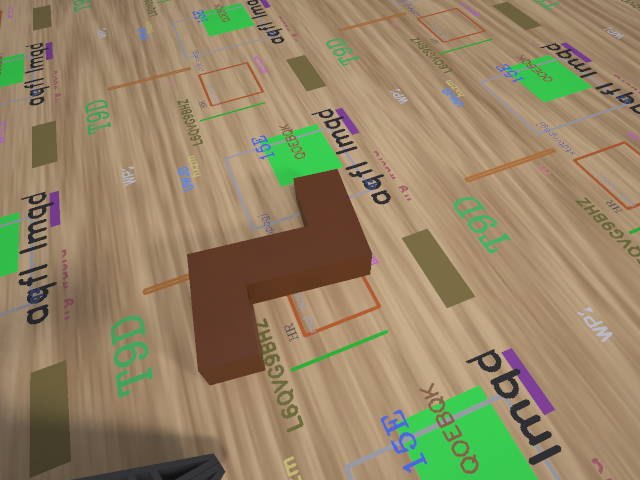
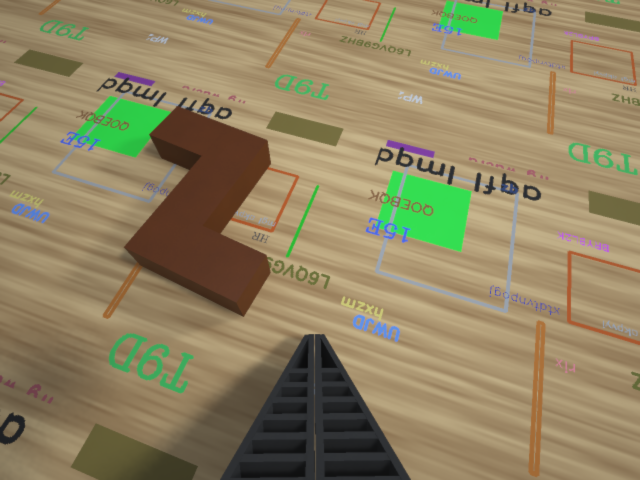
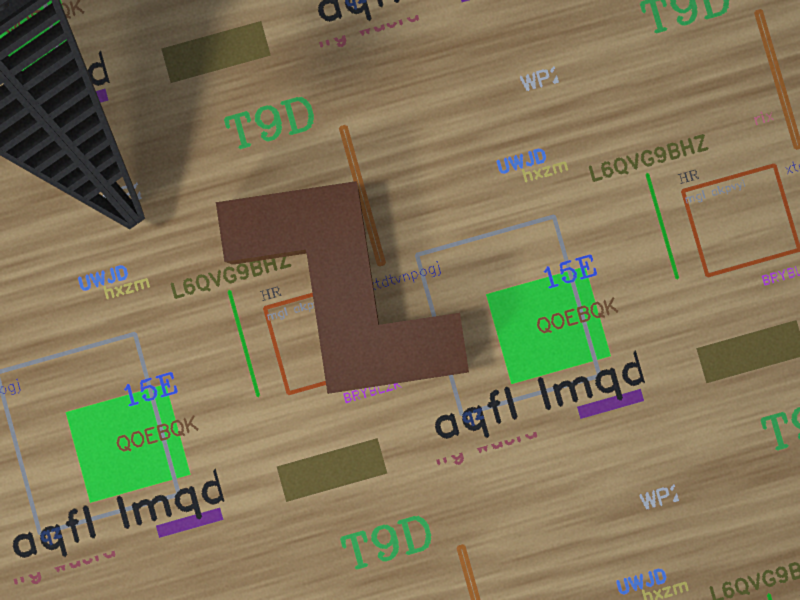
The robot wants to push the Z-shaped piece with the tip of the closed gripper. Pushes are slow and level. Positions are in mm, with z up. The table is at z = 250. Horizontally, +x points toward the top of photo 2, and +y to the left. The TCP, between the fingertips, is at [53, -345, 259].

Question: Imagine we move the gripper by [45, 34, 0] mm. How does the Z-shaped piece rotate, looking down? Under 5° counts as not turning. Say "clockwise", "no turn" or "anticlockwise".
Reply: no turn
